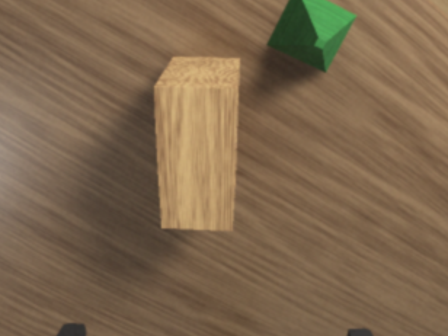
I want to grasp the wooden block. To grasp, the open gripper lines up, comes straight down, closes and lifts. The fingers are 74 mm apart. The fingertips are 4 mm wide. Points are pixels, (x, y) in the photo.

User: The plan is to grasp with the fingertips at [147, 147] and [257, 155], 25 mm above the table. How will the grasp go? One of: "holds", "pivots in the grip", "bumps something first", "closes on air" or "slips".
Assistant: holds
